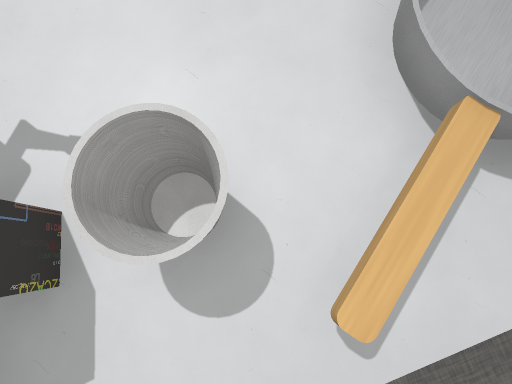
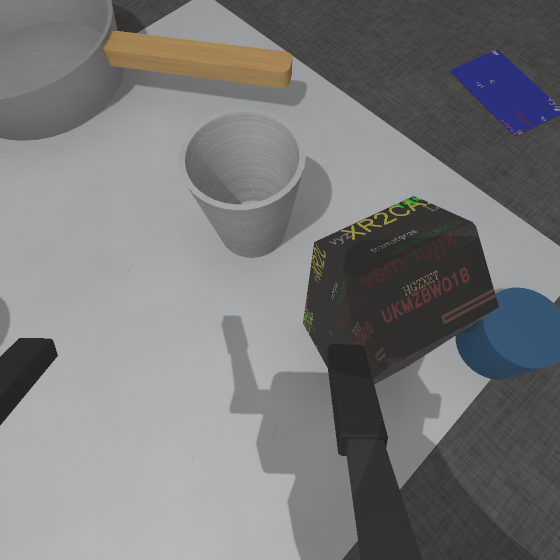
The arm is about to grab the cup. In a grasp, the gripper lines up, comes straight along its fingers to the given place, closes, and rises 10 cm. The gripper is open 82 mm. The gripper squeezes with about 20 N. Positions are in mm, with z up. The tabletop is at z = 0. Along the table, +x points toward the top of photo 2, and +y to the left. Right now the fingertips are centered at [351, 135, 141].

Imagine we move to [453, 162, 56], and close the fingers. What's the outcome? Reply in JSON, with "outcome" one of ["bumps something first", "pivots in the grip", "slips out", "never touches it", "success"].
{"outcome": "bumps something first"}
